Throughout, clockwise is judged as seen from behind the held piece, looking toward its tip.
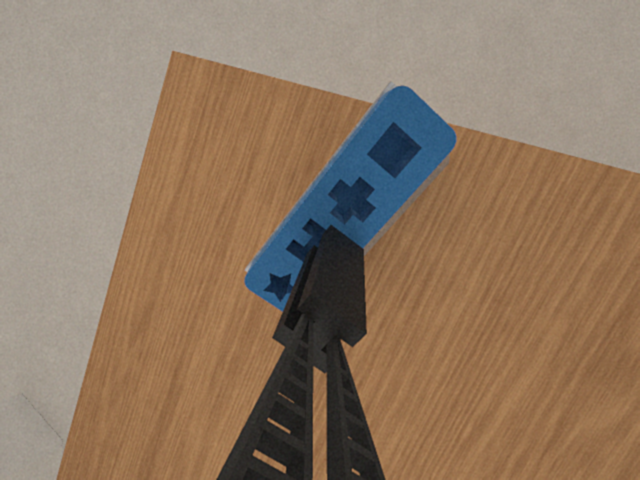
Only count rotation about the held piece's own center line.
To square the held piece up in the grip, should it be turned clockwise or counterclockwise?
clockwise
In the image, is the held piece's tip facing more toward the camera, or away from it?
away
